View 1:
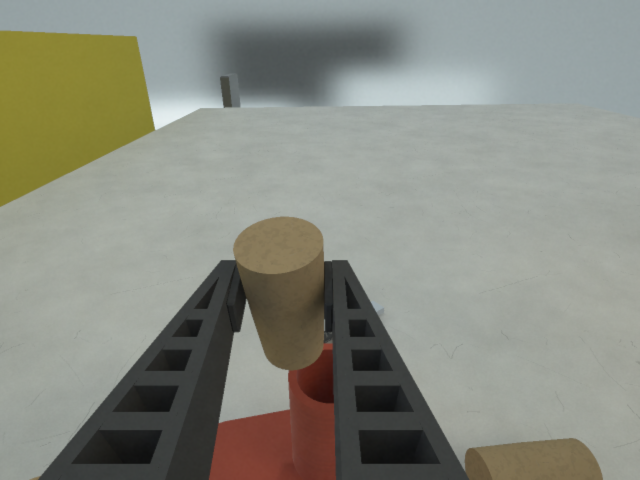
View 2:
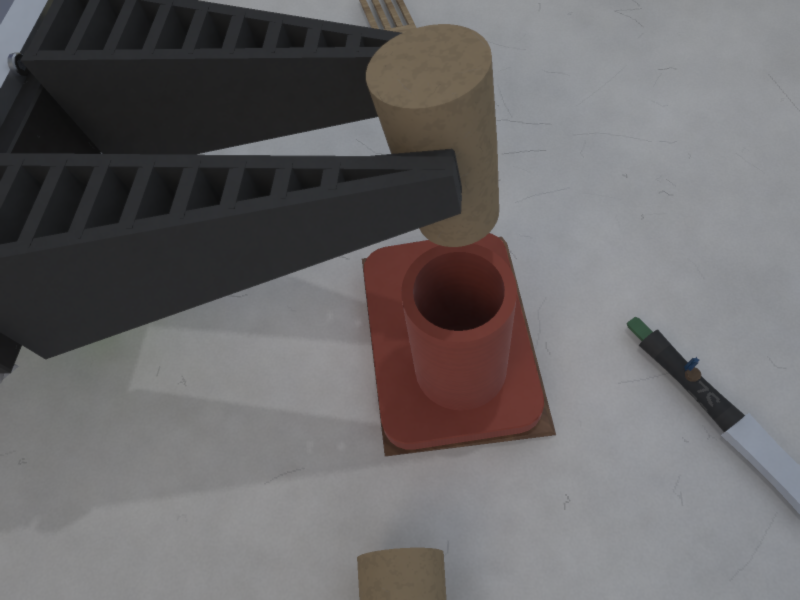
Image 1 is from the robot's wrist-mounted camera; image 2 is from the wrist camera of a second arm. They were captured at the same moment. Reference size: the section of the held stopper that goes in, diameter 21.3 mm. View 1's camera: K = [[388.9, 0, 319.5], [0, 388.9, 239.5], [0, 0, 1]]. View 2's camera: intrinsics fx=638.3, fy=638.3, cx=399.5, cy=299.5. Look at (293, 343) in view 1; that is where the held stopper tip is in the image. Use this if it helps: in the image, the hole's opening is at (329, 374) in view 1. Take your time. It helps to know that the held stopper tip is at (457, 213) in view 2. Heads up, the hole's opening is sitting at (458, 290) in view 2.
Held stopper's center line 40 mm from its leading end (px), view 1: (279, 246)
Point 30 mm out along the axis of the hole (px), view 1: (331, 307)
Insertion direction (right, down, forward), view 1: [0.00, 0.85, 0.53]
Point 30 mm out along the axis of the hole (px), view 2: (456, 215)
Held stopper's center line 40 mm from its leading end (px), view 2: (428, 69)
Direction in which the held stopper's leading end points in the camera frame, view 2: [0.20, 0.53, 0.82]
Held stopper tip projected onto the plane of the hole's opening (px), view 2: (458, 250)
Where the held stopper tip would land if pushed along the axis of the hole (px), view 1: (295, 375)
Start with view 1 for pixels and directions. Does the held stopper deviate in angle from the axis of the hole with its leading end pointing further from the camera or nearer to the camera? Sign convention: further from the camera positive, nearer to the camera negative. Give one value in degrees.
7
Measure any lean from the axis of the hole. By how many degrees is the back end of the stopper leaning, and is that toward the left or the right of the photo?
3°, toward the left.
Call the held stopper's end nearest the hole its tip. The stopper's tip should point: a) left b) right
a
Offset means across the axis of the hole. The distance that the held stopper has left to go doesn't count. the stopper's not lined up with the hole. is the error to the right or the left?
to the left
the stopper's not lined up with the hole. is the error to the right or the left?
to the left
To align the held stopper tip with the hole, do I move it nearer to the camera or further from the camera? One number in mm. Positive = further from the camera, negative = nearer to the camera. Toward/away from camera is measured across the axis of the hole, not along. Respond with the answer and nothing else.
0.1
